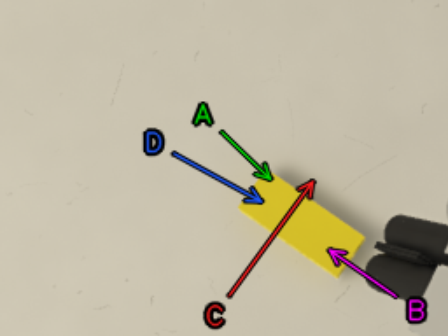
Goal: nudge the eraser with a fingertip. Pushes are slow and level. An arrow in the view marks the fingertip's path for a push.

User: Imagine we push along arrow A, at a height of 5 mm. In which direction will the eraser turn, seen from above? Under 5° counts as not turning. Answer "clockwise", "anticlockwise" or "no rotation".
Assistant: no rotation
